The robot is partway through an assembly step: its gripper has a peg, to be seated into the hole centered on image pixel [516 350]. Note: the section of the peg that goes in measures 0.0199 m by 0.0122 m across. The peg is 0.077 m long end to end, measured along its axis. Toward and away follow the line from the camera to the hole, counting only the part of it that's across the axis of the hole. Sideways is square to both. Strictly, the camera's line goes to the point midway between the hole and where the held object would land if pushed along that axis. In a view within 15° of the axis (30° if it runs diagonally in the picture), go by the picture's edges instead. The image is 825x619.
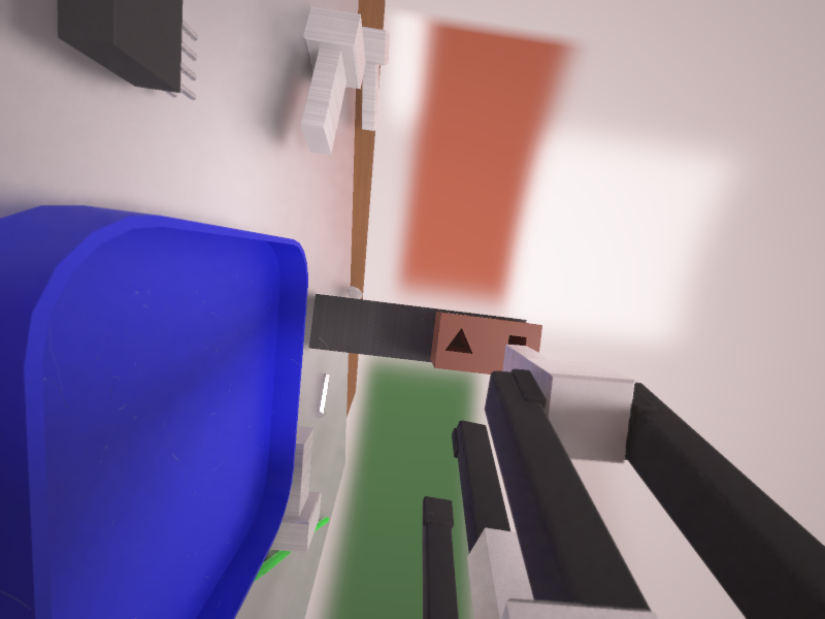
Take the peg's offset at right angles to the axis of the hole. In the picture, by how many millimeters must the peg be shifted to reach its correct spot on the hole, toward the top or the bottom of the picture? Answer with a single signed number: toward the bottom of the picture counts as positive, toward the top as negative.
-7 mm
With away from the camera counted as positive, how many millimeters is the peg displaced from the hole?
-14 mm
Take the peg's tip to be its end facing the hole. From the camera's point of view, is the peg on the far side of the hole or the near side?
The near side
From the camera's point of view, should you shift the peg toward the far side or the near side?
The far side
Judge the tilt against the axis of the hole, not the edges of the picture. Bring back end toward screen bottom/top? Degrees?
Toward screen top, 4°
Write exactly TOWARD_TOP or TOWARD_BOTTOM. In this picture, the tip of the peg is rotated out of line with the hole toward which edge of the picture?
TOWARD_TOP
